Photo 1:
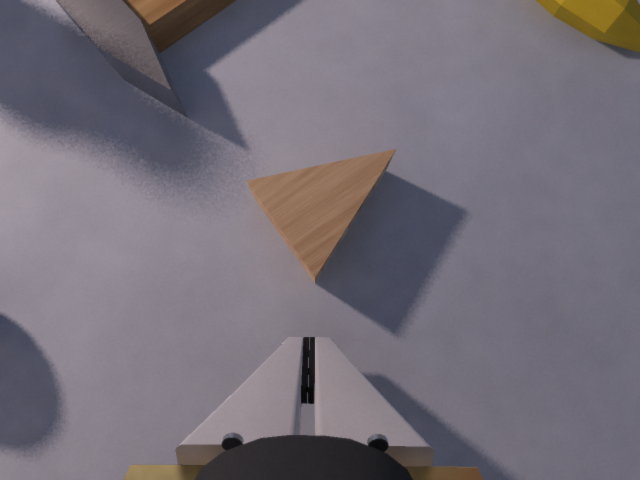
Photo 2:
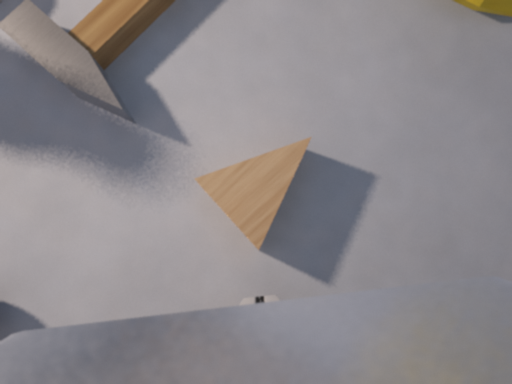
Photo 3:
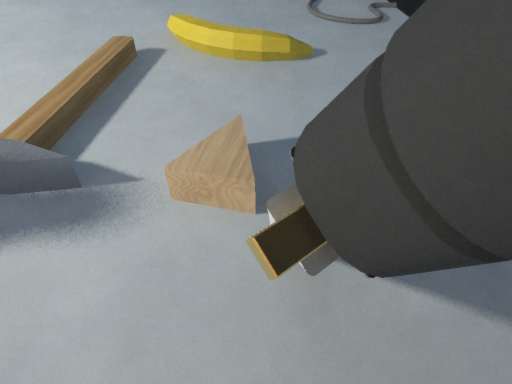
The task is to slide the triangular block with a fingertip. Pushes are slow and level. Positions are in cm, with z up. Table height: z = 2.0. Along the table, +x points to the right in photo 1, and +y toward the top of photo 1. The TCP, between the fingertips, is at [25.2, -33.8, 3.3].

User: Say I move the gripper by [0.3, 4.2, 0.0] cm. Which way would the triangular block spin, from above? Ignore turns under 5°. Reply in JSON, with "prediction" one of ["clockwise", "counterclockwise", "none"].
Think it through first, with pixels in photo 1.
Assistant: The push goes from [309, 344] to [317, 245].
In photo 1, it goes mostly up.
The center of mass is at [319, 208].
The push's line passes through the center of mass.
Pushing up, through the center of mass, slides it with almost no turn.
Answer: {"prediction": "none"}

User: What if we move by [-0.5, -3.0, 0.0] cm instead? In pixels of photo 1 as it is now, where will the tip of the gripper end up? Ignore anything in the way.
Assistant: [297, 423]

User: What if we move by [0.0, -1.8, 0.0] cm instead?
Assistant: [309, 391]

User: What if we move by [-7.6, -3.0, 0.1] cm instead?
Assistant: [114, 424]

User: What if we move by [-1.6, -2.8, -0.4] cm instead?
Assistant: [270, 414]
